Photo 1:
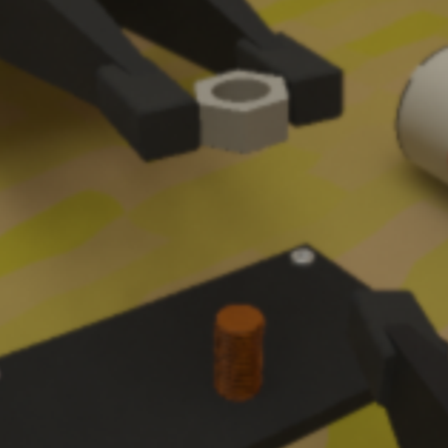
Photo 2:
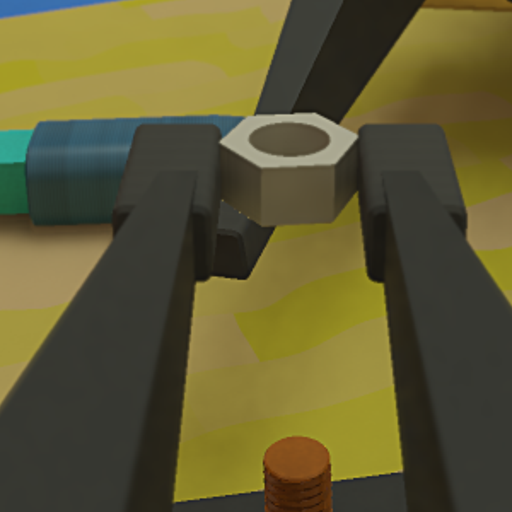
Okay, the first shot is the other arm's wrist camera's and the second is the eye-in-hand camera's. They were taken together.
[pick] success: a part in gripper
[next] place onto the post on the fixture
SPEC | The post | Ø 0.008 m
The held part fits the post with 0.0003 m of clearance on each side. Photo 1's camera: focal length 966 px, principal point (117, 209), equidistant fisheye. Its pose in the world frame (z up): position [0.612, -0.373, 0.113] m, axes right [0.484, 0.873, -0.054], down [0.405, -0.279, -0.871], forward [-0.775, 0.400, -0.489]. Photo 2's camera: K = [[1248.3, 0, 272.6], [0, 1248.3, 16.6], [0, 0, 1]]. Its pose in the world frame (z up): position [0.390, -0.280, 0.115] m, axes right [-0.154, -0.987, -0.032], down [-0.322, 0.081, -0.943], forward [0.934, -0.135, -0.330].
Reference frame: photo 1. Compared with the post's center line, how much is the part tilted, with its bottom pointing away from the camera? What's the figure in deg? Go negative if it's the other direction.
1
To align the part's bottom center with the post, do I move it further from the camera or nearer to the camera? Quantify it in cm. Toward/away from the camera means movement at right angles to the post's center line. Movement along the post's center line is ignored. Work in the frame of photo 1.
0.0 cm
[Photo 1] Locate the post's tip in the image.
(239, 317)
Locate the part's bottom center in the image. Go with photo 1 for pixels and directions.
(242, 132)
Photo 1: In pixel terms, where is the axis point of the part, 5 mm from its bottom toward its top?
(241, 101)
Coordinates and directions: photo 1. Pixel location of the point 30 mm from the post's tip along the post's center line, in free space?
(241, 152)
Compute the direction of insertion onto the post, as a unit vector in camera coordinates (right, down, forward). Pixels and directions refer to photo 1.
[0.05, 0.87, 0.49]
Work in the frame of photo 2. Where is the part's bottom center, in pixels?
(288, 197)
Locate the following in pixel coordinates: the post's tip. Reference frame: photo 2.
(296, 456)
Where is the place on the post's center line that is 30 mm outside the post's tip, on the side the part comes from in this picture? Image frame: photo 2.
(289, 225)
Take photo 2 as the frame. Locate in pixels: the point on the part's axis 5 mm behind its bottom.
(289, 154)
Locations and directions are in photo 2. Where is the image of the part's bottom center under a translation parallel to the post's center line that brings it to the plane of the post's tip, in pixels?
(296, 455)
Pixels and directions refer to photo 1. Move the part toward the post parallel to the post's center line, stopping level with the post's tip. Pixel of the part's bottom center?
(240, 317)
